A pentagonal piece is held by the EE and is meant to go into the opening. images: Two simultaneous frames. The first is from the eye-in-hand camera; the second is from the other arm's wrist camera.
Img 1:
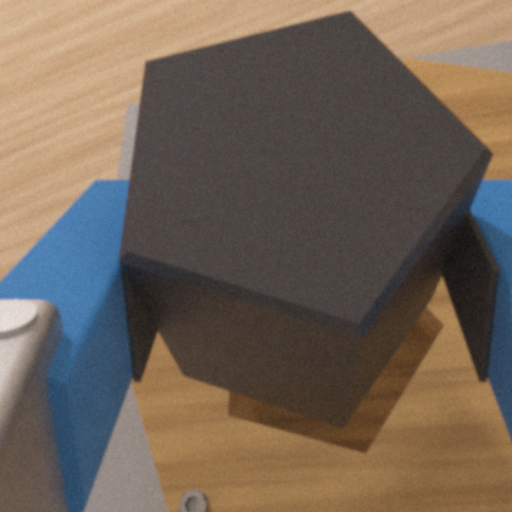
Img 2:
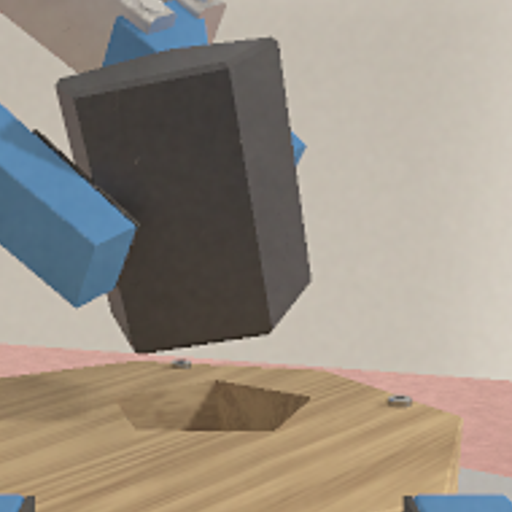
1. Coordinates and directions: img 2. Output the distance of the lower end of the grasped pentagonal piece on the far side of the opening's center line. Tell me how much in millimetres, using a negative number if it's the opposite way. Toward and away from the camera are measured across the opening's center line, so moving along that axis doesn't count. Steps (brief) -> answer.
Img 2: lower end at (209, 313), opening at (210, 405)
Img 1: lower end at (298, 299), opening at (323, 336)
Let g be the gap along the axis, d the offset away from img 2's camera, and s the offset to the right in img 2
s ≈ 0.0 mm
In img 2 it looks 16.0 mm out along the axis: 0.97 g + 0.26 d = 16.0
In img 1 it looks 0.1 mm across the axis (right is positive): -0.99 d - 0.15 s = 0.1
Solving: g = 16.5 mm, d = -0.1 mm
Final answer: -0.1
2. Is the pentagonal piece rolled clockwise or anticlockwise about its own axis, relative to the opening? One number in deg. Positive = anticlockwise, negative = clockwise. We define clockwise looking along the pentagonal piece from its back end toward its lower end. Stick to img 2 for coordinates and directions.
-1
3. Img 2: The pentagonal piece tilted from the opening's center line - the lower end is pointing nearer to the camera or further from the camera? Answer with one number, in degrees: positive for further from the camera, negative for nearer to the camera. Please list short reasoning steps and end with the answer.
If it were straight, the pentagonal piece would be seen about 80° from end-on
It's seen about 71° from end-on
Its back end leans 80 - 71 = 9° nearer to the camera, so its lower end points further from the camera
Final answer: 9
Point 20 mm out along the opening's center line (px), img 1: (292, 290)
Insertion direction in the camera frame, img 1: [0.23, 0.49, 0.84]
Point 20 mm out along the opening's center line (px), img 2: (208, 293)
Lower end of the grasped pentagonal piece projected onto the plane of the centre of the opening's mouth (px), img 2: (210, 405)
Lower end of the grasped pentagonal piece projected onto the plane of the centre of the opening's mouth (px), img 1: (323, 336)
